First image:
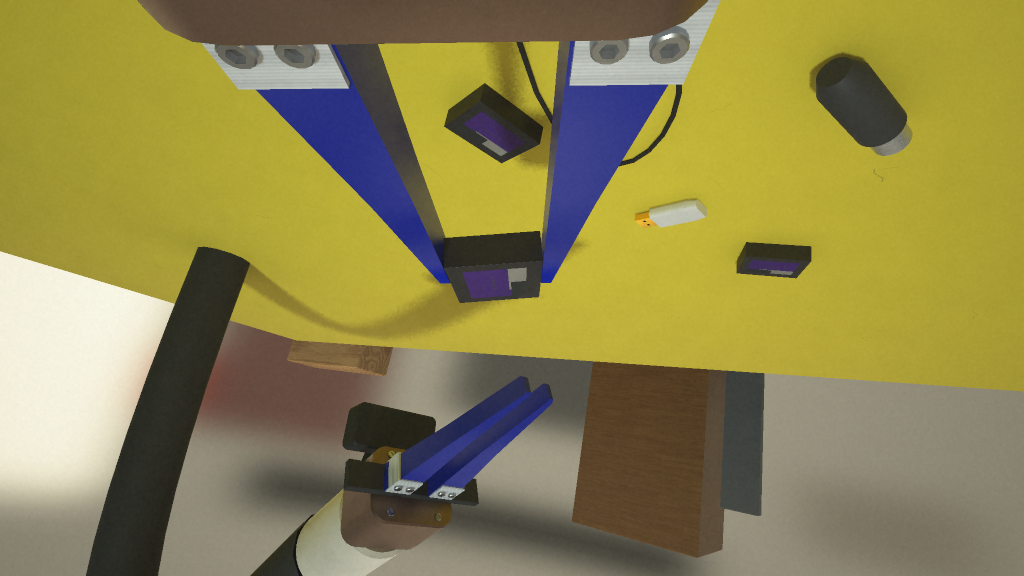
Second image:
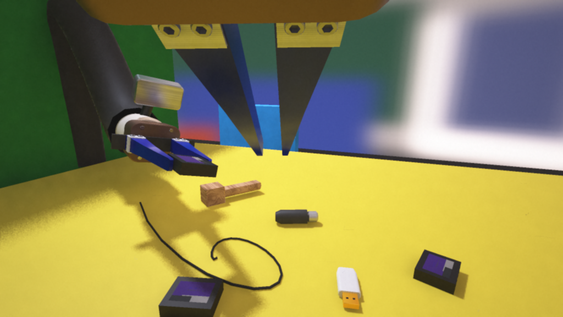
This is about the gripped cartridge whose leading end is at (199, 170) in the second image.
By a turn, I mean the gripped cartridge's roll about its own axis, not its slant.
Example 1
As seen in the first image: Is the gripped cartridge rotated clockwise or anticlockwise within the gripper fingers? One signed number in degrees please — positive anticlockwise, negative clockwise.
4

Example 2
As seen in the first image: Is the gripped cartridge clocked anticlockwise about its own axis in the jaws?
Yes

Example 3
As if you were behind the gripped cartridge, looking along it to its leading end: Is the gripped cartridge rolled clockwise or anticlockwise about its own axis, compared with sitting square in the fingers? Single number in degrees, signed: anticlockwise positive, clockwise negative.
4

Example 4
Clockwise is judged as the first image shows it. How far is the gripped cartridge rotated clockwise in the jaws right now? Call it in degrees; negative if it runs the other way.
-4
